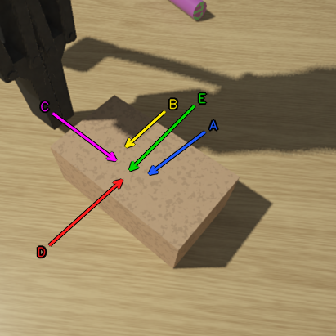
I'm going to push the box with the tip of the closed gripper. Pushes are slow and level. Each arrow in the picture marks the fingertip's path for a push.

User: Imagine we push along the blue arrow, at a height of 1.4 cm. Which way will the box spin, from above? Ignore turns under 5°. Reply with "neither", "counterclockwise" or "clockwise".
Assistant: neither
